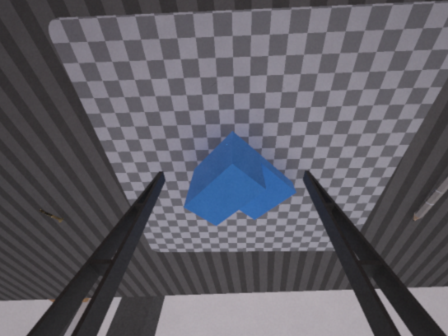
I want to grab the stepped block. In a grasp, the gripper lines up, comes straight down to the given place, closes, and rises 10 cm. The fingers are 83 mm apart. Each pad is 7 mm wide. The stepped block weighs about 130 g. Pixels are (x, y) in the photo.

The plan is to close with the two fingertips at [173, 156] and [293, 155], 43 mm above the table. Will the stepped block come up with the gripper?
No
